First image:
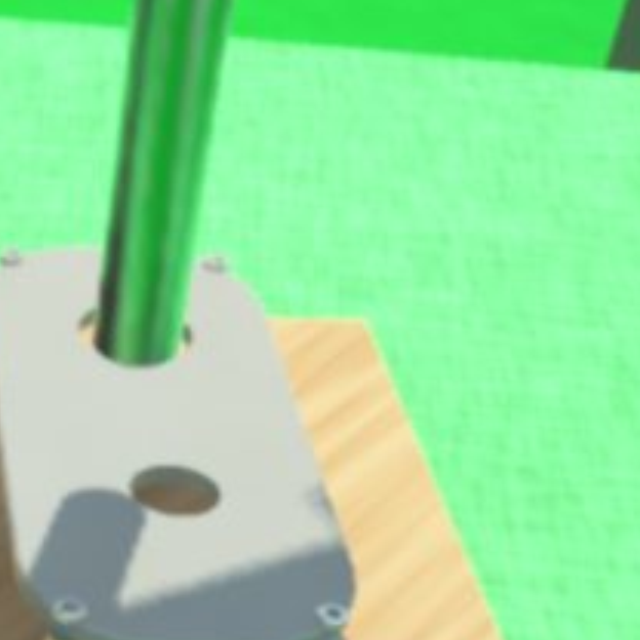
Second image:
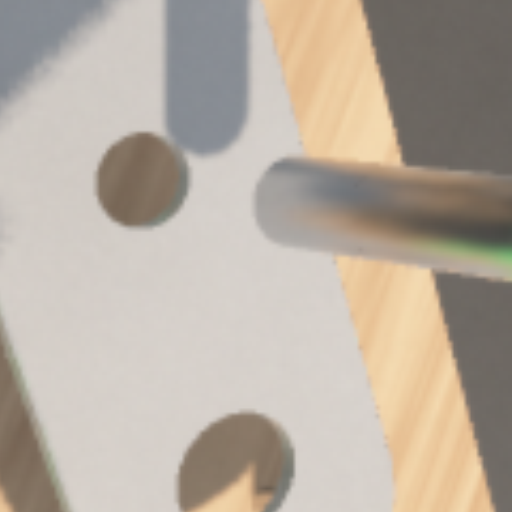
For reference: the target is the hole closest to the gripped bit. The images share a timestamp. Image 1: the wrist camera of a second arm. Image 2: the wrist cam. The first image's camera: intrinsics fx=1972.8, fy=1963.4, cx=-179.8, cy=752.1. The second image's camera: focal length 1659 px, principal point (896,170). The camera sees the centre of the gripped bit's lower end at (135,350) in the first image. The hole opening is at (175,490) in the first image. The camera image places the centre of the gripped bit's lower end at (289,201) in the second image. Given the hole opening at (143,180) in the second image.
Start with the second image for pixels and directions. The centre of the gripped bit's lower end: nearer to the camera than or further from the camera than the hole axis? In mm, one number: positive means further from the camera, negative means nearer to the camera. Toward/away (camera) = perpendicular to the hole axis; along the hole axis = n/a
8.4
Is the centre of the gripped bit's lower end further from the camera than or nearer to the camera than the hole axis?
further
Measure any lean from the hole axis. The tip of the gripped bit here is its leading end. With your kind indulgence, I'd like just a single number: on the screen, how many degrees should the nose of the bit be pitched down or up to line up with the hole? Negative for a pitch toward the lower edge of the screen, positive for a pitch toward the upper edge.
+2°
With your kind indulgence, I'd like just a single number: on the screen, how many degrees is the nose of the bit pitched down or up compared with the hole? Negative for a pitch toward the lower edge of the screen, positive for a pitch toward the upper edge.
-2°
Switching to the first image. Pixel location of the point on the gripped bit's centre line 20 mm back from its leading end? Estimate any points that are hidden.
(154,209)
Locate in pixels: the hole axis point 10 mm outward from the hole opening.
(186,427)
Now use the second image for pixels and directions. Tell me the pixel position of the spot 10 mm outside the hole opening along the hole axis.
(185,188)
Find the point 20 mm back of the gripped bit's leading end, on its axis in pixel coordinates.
(390,213)
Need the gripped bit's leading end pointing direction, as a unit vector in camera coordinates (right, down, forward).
[-0.80, -0.06, 0.60]
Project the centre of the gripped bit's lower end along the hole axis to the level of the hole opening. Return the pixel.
(206,185)
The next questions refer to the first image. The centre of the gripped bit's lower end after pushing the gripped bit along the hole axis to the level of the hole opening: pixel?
(115,474)
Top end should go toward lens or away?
away
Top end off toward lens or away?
toward
